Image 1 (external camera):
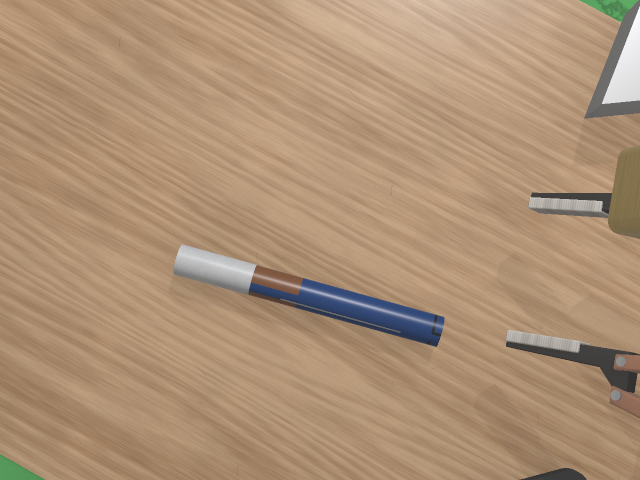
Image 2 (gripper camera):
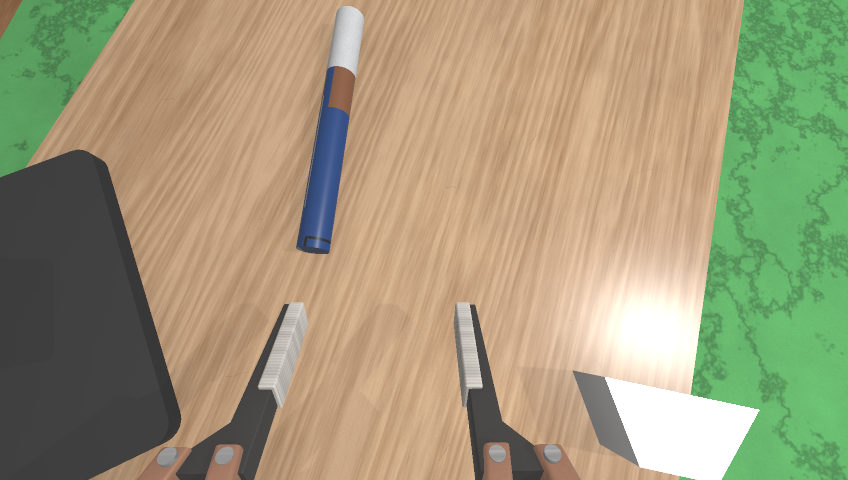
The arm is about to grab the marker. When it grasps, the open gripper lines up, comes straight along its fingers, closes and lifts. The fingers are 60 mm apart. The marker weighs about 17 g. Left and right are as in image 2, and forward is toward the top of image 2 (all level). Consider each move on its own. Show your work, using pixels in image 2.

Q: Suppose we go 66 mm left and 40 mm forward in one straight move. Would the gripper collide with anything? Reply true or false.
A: Path of the gripper's tip: (380, 312) to (229, 217)
Height above the table: 34 mm to 34 mm
Nothing is in the way.
Answer: false

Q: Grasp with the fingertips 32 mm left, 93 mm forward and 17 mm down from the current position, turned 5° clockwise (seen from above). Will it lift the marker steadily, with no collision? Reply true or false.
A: Open fingertips: (266, 123) and (383, 134)
Their height above the table: 17 mm
Way in: clear.
The fingers overlap it by 4 mm from their tips.
They meet a corner or a slope.
That's too steep for friction to hold.
Answer: false

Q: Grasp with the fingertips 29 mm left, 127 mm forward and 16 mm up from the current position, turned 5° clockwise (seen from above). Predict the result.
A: Open fingertips: (254, 15) and (388, 27)
Their height above the table: 50 mm
Way in: clear.
Between the pads: nothing. They close 40 mm to the side of it.
Answer: The fingers miss it, and close on air.

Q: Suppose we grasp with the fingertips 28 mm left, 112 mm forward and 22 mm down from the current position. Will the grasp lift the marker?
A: Open fingertips: (280, 102) and (393, 104)
Their height above the table: 11 mm
Way in: clear.
The fingers overlap it by 13 mm from their tips.
Width at the pads: 15 mm
Once gripped, the pads press on it about 5° from head-on.
Weight: about 17 g
Center of mass: (333, 123)
The pads can hold that.
Answer: Yes.

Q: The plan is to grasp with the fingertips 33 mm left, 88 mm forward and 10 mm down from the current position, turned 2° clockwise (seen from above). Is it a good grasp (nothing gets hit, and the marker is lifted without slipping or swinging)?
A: Open fingertips: (258, 128) and (381, 134)
Their height above the table: 24 mm
Way in: clear.
Between the pads: nothing. They close 5 mm to the side of it.
Answer: No.
